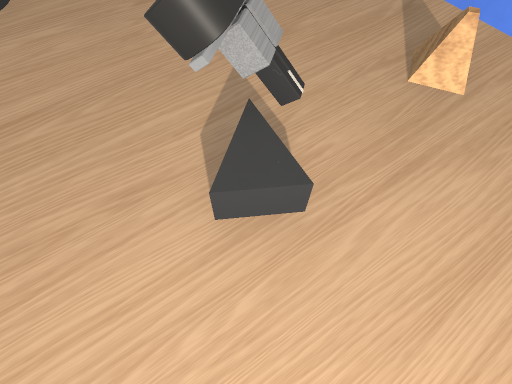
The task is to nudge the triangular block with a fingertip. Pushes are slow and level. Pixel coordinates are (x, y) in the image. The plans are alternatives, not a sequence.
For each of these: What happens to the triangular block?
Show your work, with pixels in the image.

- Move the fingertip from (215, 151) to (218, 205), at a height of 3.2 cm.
Center of mass: (256, 170)
Looking along the push, its line passes 2.8 cm right of the center of mass.
Pushing on the right turns it counterclockwise.
Answer: It slides, and turns counterclockwise by about 15° (seen from above).

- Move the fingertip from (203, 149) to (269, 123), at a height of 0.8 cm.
Center of mass: (256, 170)
Looking along the push, its line passes 4.5 cm left of the center of mass.
Pushing on the left turns it clockwise.
Answer: It slides, and turns clockwise by about 20° (seen from above).
